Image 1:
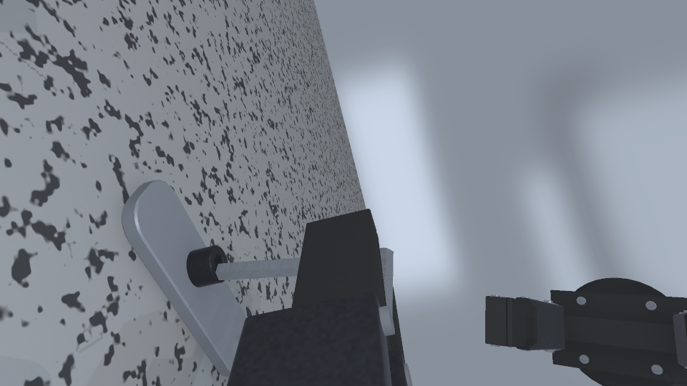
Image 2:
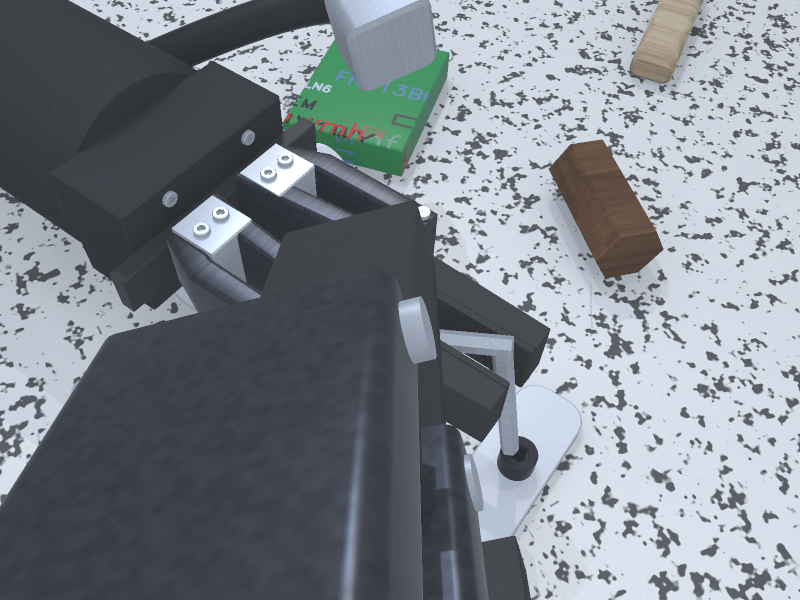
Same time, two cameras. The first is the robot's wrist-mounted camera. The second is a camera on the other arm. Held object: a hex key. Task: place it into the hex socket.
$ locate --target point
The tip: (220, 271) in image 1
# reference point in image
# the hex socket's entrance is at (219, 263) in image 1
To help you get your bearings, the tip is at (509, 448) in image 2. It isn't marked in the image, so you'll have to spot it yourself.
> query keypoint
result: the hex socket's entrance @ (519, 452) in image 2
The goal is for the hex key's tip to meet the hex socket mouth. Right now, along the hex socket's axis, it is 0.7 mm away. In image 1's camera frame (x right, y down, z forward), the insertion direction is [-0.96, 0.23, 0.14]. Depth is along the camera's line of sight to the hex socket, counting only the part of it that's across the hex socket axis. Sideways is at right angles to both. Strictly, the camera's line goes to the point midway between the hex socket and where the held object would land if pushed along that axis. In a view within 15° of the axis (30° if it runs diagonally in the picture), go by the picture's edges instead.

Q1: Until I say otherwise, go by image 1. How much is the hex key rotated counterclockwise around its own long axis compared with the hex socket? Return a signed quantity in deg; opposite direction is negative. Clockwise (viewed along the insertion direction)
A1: 23
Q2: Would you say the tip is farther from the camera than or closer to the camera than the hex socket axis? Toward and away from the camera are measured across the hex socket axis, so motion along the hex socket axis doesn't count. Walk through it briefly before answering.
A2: Image 1: tip at (220, 271), hex socket at (219, 263)
Image 2: tip at (509, 448), hex socket at (519, 452)
Let g be the gap along the axis, d the offset away from image 1's camera, and s the offset downward in image 1
s ≈ 2.7 mm
In image 1 it looks -0.3 mm out along the axis: 0.9 g + 0.45 d = -0.3
In image 2 it looks 0.1 mm out along the axis: 0.46 g - 0.67 d - 0.59 s = 0.1
Solving: g = 0.7 mm, d = -2.1 mm
Answer: closer
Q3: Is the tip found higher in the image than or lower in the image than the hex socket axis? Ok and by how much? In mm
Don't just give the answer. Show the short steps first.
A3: Tip at (220, 271), hex socket at (219, 263)
Gap along the axis ≈ 0.7 mm
Pushed straight in, it lands at (218, 272)
Its miss has a component of 8.2 px down in the image
Scale that way ≈ 3.08 px/mm
Offset = 8.2 / 3.08 = 2.7 mm
Answer: lower, 2.7 mm
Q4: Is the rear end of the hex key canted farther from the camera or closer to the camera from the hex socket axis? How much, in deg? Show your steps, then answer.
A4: If it were straight, the hex key would be seen about 63° from end-on
It's seen about 55° from end-on
Its rear end leans 63 - 55 = 8° closer to the camera, so its tip points farther from the camera
Answer: closer, 8 degrees
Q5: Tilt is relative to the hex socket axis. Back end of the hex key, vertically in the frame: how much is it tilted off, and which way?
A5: 8°, down
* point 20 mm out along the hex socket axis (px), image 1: (276, 250)
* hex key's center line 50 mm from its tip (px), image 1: (369, 262)
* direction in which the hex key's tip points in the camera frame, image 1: [-0.95, 0.11, 0.30]
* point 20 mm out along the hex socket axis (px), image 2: (529, 424)
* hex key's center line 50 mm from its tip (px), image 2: (502, 354)
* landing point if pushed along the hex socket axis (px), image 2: (509, 449)
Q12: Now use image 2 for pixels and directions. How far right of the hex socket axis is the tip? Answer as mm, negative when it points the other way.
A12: -3.3
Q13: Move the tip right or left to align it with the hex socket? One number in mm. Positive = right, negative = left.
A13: 3.3
